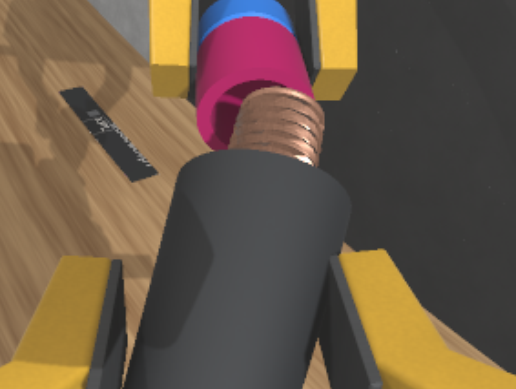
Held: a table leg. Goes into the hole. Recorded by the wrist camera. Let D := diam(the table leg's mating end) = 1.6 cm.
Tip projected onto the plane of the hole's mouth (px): (281, 104)
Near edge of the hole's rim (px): (250, 80)
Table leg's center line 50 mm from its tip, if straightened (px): (328, 342)
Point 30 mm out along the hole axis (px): (273, 232)
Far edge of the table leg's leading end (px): (289, 137)
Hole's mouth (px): (257, 117)
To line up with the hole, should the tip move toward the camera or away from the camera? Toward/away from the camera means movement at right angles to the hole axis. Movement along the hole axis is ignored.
Away
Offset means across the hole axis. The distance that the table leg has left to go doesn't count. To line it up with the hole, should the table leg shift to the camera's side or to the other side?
the other side
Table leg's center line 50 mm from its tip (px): (215, 376)
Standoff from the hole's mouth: 0.0029 m
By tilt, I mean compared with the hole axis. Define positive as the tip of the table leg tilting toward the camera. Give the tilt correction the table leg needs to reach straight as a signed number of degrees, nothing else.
-13
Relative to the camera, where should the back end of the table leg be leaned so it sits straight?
Toward the camera
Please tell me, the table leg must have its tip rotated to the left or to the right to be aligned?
To the left.
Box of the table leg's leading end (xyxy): [244, 87, 322, 137]
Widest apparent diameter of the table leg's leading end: 79 px
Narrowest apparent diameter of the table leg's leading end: 49 px
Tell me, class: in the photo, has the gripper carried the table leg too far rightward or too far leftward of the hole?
It has carried it too far rightward.
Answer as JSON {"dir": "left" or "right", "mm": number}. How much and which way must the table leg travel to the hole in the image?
{"dir": "left", "mm": 4.8}
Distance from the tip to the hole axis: 0.0052 m
